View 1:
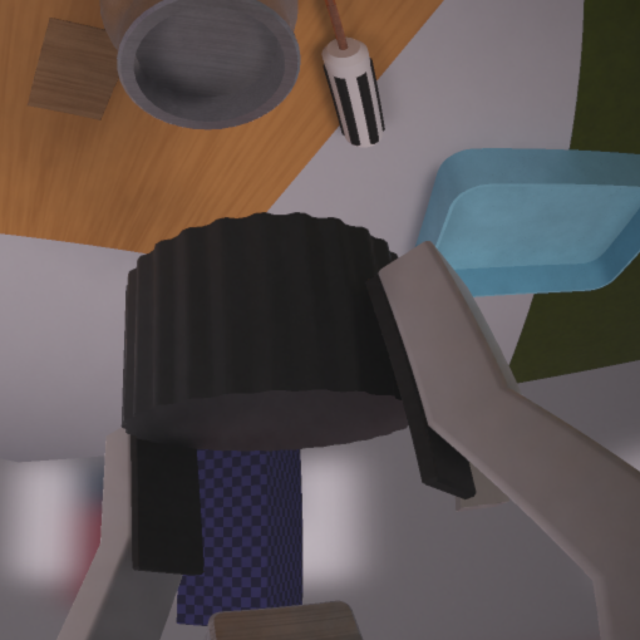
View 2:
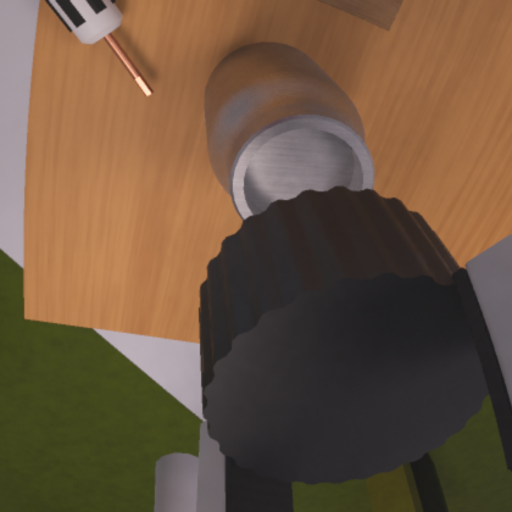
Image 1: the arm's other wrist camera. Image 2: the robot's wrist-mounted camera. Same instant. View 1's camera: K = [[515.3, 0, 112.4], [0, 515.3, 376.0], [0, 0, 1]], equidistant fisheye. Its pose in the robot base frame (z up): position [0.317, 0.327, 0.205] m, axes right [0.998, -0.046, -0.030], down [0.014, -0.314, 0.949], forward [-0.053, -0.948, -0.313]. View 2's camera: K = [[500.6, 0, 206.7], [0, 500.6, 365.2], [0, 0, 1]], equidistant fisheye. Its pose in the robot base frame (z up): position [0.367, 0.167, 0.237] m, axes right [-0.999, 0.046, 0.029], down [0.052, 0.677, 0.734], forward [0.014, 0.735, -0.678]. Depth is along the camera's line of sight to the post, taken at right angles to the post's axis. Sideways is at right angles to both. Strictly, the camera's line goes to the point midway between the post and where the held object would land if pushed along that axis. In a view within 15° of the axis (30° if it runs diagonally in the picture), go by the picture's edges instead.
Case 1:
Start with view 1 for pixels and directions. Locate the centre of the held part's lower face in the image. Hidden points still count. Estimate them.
(264, 290)

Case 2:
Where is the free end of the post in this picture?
(210, 69)

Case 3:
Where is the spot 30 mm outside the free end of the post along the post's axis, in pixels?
(221, 148)

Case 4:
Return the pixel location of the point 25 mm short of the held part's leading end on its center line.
(272, 413)

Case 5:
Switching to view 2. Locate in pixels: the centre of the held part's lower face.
(327, 303)

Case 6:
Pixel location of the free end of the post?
(304, 185)

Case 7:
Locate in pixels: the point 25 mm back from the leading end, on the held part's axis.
(355, 389)

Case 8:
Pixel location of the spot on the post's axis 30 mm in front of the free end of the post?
(324, 233)

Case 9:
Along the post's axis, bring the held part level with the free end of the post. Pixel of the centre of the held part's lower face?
(283, 173)

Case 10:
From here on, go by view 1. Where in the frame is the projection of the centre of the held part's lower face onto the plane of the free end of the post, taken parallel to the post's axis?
(234, 82)

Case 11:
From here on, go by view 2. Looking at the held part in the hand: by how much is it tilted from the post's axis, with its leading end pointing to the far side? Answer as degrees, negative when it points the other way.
1.4

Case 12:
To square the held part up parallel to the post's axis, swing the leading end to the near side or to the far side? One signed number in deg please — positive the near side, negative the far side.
1.4

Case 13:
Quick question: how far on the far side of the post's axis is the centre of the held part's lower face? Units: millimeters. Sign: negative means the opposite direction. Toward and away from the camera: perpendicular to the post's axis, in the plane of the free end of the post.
-6.5

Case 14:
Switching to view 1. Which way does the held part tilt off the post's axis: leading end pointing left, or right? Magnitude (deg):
right, 0.9°

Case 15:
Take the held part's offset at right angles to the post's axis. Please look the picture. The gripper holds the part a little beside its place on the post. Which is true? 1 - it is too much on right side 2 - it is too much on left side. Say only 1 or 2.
1

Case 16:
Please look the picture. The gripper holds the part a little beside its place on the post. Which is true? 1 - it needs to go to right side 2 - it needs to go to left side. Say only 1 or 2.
2
